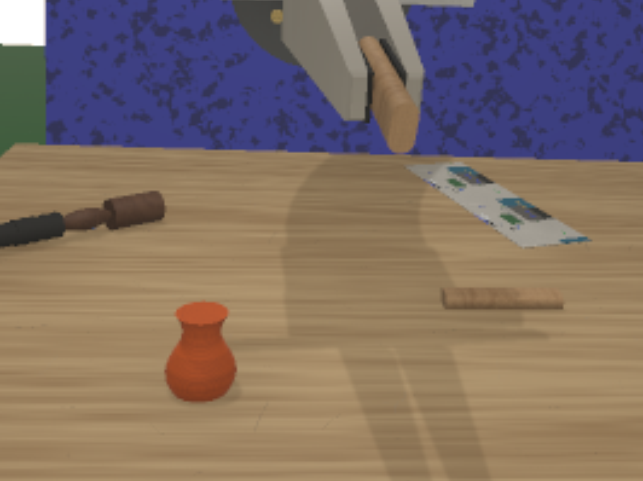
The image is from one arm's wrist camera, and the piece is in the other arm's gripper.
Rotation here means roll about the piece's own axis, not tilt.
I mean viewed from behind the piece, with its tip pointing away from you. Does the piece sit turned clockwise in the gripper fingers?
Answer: No
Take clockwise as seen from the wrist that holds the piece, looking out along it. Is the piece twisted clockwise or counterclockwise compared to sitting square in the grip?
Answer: Counterclockwise
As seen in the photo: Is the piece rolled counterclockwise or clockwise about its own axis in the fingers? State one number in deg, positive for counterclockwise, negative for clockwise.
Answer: -4
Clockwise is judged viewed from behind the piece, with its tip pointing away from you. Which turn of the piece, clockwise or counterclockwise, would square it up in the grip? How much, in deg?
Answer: 4° clockwise
